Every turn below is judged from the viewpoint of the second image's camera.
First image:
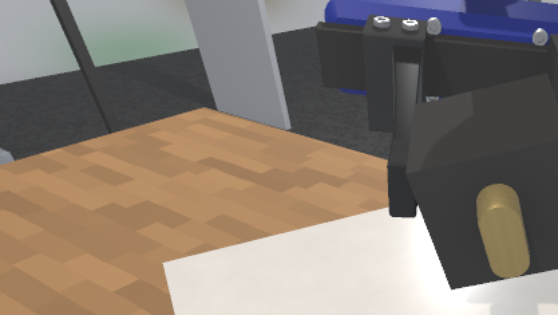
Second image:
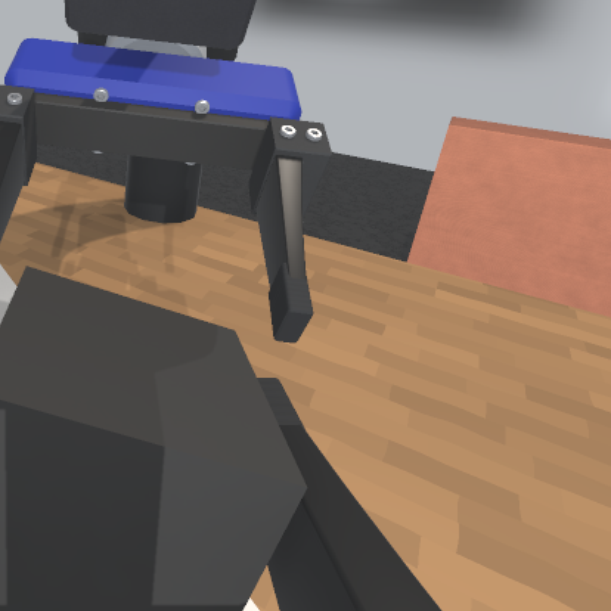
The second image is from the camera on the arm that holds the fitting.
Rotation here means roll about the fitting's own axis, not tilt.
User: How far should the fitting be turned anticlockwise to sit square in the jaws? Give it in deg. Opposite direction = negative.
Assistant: 18
